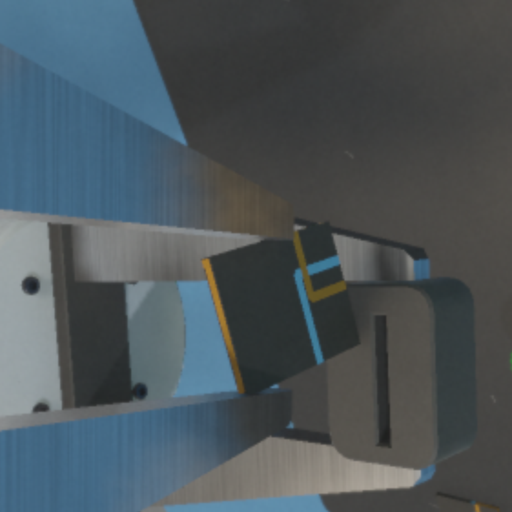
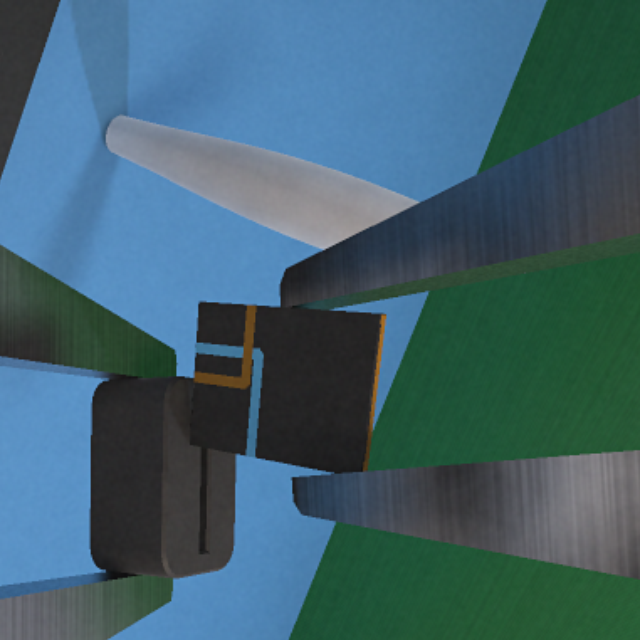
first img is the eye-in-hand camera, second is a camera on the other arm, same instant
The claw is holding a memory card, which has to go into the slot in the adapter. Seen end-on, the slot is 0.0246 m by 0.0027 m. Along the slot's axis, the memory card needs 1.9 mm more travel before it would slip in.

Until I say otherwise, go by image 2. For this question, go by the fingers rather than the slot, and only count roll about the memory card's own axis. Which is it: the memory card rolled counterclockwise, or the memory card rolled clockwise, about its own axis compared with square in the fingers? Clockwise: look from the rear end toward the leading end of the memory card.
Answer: counterclockwise
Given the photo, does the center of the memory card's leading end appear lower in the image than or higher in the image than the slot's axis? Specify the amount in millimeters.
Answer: higher, 18.7 mm
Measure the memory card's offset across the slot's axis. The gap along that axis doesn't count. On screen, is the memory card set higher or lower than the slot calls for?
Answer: higher
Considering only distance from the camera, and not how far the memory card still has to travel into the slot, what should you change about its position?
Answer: Move it farther from the camera
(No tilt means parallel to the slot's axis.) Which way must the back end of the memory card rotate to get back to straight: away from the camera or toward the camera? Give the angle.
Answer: Away from the camera, 3°
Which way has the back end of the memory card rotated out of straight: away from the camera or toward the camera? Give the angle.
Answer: Toward the camera, 3°
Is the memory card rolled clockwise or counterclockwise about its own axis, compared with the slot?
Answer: counterclockwise
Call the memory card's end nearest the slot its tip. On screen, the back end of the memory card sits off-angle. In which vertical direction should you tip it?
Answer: Up
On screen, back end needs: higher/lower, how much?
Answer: Higher, 9°
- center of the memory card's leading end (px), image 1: (341, 283)
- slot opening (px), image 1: (380, 380)
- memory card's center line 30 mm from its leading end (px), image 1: (232, 325)
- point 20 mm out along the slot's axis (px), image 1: (317, 399)
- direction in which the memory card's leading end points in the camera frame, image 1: [0.67, -0.27, 0.70]
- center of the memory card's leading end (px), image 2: (197, 374)
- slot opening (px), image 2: (205, 482)
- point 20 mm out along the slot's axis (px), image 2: (309, 485)
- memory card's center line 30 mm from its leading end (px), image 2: (361, 396)
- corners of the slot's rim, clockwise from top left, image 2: (203, 412), (211, 413), (208, 550), (200, 551)
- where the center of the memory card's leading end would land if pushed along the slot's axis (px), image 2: (187, 375)
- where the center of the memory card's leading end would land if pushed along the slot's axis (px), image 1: (347, 282)
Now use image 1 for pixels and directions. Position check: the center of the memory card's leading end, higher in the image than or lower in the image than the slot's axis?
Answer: higher
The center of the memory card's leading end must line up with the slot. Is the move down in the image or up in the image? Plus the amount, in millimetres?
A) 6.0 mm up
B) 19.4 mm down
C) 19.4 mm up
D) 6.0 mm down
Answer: B
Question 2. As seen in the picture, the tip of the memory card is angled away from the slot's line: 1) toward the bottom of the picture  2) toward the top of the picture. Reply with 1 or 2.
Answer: 2
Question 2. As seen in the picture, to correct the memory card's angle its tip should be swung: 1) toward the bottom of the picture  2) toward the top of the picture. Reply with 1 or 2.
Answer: 1
